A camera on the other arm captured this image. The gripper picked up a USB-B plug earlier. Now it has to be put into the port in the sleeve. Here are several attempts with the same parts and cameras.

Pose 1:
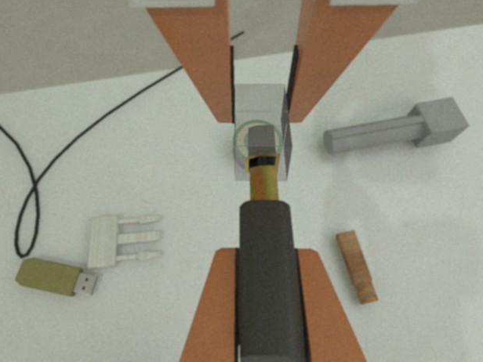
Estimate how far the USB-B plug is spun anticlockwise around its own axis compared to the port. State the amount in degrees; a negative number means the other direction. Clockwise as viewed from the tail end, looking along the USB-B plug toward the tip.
0
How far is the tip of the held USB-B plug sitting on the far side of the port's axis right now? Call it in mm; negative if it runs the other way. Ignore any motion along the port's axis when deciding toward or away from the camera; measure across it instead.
0.0
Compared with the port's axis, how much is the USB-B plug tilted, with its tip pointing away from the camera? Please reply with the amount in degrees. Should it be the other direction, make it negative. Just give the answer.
0
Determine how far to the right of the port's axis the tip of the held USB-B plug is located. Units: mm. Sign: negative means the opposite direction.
0.0
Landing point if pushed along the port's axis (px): (261, 164)
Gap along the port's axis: 3.0 mm

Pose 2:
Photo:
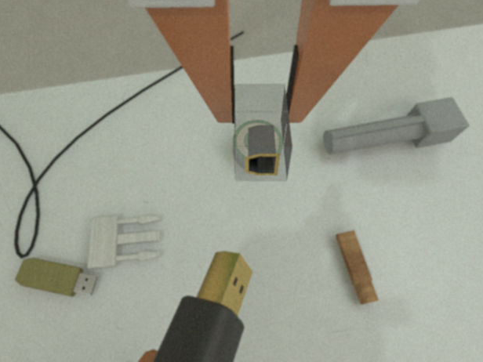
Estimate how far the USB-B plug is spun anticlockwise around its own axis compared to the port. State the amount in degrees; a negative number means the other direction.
24
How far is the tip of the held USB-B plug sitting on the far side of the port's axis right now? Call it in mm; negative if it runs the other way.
-1.8
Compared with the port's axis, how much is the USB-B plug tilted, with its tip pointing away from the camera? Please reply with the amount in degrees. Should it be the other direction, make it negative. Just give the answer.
2
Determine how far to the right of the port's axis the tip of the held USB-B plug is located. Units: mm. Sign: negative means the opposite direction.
-7.9
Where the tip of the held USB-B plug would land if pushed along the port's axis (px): (234, 161)
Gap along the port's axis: 28.9 mm
